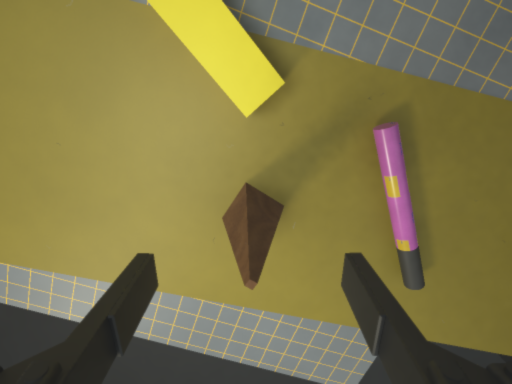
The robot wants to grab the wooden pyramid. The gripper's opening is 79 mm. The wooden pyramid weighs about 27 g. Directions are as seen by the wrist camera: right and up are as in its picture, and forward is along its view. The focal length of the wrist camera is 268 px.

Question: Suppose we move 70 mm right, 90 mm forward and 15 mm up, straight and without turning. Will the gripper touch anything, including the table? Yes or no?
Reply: Yes

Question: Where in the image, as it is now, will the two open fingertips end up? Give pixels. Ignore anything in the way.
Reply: (292, 215) and (395, 215)

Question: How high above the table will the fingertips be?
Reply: 12 mm
